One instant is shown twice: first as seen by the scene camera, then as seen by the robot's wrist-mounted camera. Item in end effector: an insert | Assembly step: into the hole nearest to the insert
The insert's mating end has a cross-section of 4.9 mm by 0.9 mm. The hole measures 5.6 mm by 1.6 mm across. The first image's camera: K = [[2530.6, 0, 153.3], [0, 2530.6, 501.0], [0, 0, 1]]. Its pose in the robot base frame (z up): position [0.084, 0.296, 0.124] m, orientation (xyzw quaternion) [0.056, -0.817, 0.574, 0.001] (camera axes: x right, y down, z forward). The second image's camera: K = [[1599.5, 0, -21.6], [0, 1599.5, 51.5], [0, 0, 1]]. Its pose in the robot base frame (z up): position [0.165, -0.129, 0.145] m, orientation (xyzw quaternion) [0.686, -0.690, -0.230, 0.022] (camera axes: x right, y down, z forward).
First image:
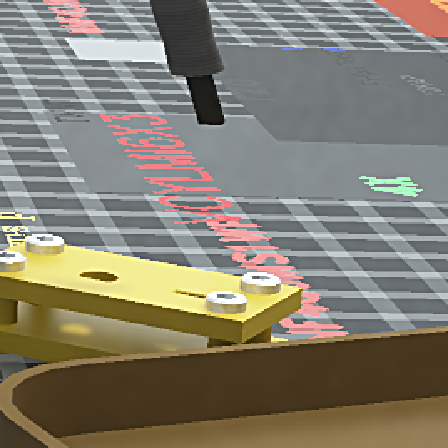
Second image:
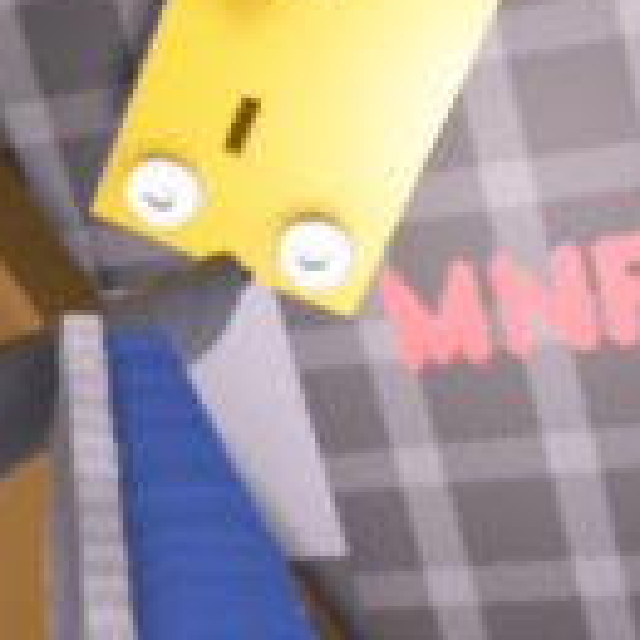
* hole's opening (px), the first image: (190, 293)
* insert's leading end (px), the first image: (212, 123)
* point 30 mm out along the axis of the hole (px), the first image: (203, 115)
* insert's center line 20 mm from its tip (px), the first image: (179, 9)
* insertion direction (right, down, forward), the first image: [-0.06, 0.94, 0.34]
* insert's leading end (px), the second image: (233, 294)
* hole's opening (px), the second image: (241, 126)
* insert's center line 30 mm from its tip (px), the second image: (69, 377)
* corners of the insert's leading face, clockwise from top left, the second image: (248, 265), (257, 273), (218, 323), (209, 315)
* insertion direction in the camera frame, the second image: [0.29, -0.35, 0.89]
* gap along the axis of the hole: 28.0 mm
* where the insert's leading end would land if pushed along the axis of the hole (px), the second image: (278, 142)
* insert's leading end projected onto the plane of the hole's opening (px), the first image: (199, 289)

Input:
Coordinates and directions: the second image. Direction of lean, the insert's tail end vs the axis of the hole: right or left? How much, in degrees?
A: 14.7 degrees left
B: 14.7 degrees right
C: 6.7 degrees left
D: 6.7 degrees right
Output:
A

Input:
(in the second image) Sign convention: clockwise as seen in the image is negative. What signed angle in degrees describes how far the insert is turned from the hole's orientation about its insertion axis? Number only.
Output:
-13.1

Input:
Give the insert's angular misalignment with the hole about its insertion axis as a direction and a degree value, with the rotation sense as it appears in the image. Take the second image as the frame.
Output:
clockwise 13.1 deg

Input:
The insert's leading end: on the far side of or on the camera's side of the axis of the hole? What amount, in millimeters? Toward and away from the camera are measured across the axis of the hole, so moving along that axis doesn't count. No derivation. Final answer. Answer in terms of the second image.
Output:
far side, 0.4 mm

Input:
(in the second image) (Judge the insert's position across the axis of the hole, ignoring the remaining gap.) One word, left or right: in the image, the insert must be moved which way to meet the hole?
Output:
left

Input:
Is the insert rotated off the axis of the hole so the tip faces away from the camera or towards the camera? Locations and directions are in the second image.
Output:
away

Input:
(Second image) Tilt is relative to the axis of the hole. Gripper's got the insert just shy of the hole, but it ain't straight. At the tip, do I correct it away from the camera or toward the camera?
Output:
Toward

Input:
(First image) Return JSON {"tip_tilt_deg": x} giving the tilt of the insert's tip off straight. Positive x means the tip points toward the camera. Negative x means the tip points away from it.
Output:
{"tip_tilt_deg": -9.4}

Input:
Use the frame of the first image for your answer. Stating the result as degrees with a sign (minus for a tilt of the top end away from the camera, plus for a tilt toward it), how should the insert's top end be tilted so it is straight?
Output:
-9.4°

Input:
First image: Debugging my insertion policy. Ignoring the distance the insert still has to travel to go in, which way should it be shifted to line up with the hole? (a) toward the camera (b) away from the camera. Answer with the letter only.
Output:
a
